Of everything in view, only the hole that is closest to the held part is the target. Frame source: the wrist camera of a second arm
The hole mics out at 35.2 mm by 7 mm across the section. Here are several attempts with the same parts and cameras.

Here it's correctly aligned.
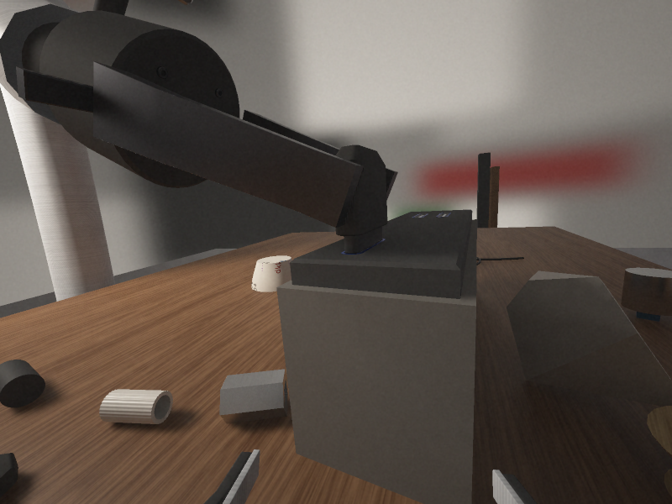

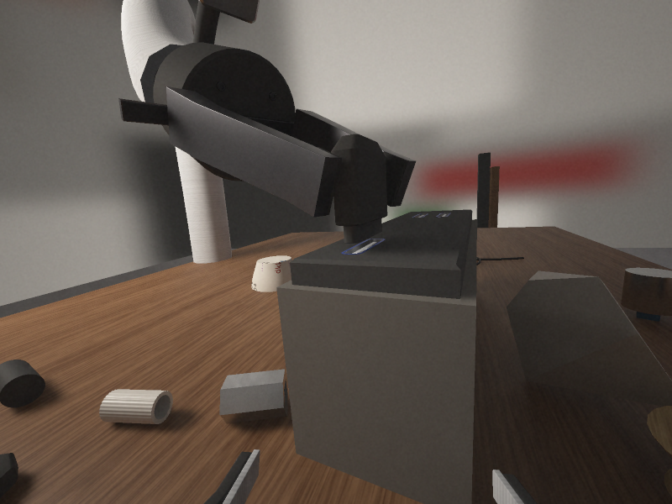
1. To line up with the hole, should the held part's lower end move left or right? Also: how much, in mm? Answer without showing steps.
0.0 mm
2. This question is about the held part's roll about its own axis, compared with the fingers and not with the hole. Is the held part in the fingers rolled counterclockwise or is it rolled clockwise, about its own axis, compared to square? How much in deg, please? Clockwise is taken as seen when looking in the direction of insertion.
Counterclockwise, 22.1°
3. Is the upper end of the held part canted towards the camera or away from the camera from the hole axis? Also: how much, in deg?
Towards, 0.1°
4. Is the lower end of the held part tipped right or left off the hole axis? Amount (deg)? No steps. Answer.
Left, 0.4°
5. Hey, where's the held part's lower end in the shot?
(365, 236)
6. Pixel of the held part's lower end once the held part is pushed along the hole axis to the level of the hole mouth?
(365, 245)

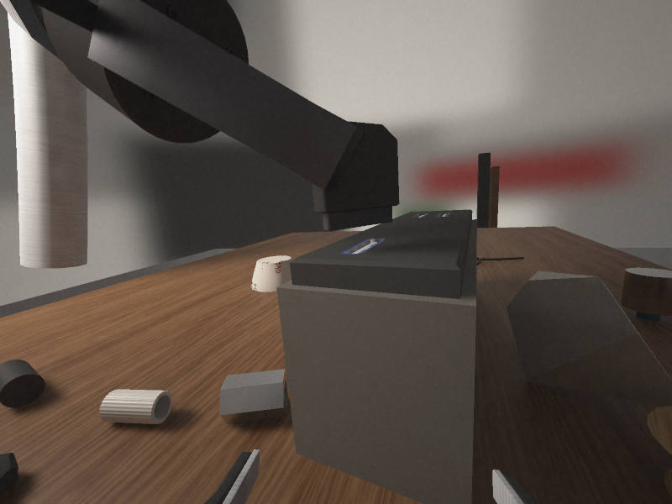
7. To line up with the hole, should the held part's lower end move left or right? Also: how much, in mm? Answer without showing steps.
Right, 1.8 mm
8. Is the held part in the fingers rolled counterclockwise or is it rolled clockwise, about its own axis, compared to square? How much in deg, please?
Clockwise, 31.7°
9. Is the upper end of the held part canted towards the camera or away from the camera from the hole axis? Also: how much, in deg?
0.0°
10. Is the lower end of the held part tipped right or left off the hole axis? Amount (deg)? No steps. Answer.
0.0°
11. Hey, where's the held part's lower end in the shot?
(360, 225)
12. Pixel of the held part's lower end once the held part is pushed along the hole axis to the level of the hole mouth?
(361, 247)

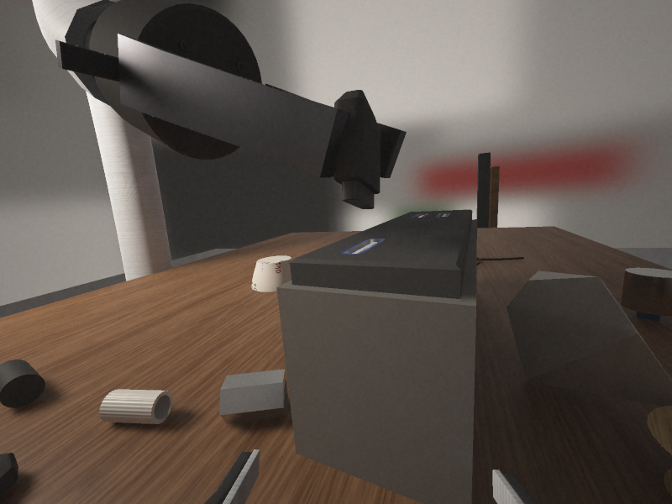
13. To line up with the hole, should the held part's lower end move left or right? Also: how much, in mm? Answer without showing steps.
Right, 1.5 mm
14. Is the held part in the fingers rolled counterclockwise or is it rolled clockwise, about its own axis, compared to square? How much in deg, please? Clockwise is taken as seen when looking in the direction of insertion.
Counterclockwise, 17.6°
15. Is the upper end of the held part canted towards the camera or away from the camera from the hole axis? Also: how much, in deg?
Away, 8.7°
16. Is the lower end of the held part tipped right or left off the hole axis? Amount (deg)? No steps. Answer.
Left, 3.7°
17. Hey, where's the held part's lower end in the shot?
(359, 205)
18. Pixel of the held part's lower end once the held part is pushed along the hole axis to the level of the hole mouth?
(362, 247)

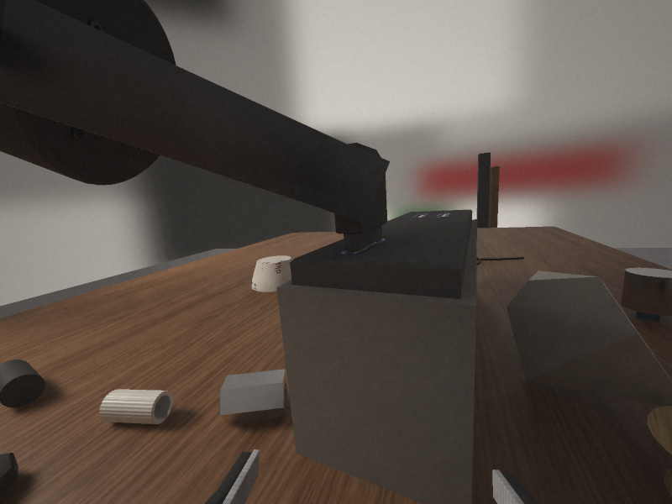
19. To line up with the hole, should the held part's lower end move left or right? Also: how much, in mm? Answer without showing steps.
0.0 mm
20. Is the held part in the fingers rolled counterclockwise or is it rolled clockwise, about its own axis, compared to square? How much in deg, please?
Clockwise, 22.0°
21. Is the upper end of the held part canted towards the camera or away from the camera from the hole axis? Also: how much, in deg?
Away, 0.3°
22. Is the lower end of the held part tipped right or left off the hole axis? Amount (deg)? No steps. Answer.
Right, 0.3°
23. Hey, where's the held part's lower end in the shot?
(365, 243)
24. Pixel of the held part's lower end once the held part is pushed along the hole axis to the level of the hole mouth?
(365, 245)

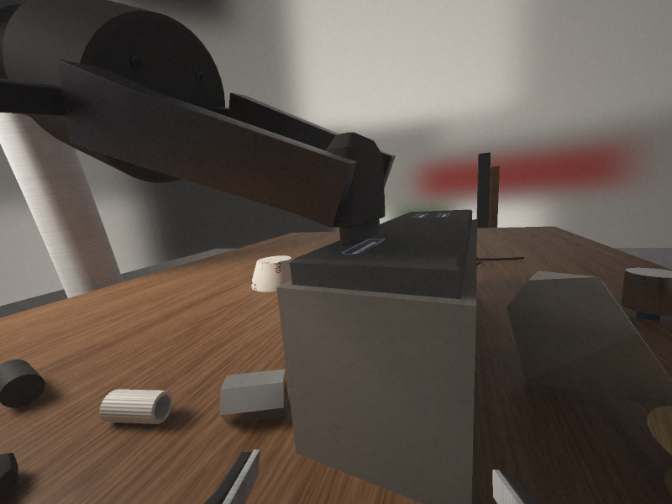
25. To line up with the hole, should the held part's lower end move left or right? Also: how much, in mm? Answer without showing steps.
Right, 1.3 mm
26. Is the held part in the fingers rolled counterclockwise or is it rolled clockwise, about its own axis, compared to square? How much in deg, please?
0.0°
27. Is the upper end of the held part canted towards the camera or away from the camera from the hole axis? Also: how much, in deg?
0.0°
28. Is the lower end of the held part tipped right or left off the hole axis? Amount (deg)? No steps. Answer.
0.0°
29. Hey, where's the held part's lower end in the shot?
(362, 237)
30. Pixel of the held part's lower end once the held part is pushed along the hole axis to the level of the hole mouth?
(362, 247)

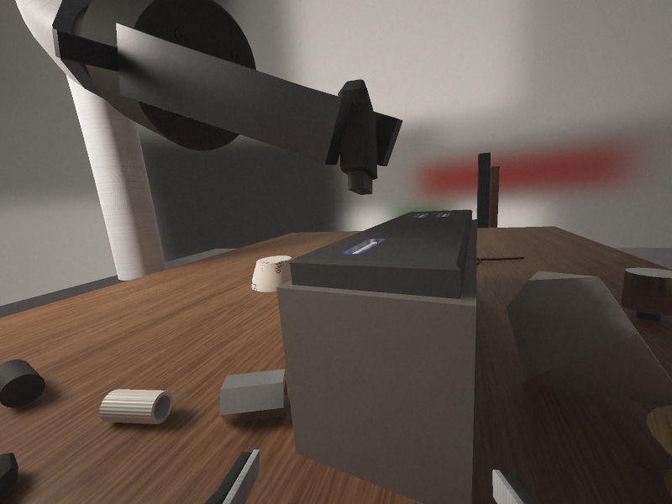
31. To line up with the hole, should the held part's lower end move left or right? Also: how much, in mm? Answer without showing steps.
Right, 0.4 mm
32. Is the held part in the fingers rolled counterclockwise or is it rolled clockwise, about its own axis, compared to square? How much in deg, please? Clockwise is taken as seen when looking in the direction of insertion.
Counterclockwise, 20.8°
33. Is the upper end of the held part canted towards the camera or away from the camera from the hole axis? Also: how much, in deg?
Away, 4.0°
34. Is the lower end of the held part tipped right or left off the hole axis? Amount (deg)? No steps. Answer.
Left, 1.6°
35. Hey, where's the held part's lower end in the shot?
(361, 192)
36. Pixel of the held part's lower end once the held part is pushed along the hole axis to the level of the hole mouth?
(364, 244)

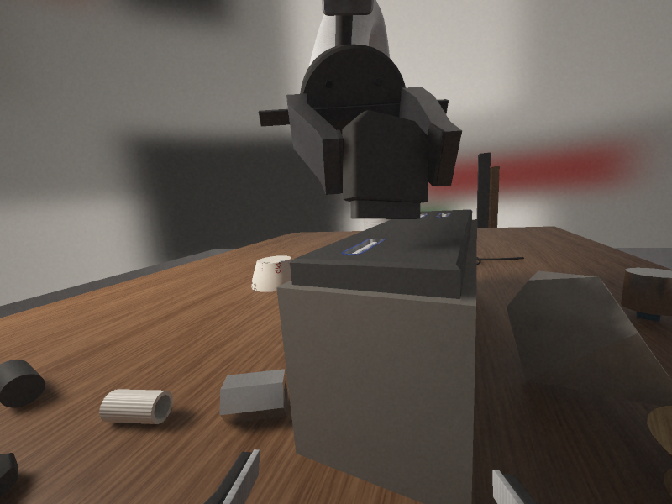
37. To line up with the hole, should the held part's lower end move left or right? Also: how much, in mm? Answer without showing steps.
Left, 9.9 mm
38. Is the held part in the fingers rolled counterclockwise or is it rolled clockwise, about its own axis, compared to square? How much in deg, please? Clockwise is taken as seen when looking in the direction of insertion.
Counterclockwise, 27.1°
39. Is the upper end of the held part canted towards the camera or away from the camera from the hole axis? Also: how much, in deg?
Away, 7.0°
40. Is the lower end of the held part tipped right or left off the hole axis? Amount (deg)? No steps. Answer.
Left, 2.5°
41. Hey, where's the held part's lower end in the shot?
(387, 218)
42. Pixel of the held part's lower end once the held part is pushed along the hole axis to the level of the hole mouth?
(388, 245)
